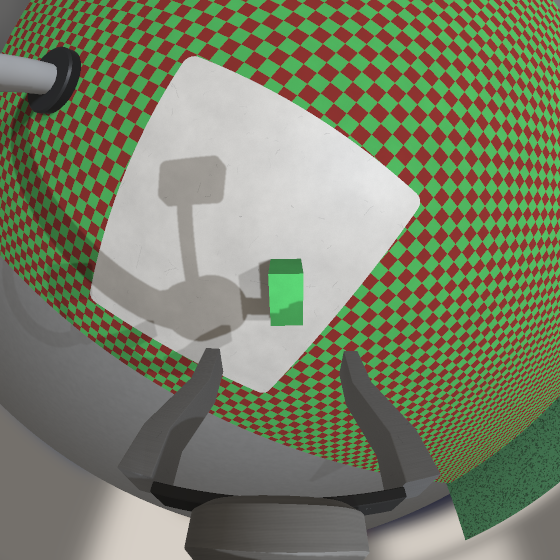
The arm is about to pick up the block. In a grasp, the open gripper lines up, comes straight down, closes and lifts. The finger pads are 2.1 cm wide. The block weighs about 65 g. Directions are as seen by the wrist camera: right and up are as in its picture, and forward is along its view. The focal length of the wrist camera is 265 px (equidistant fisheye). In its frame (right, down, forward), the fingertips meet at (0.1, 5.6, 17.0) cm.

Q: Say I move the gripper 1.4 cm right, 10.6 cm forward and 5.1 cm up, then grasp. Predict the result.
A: It's held firmly, and lifts cleanly.
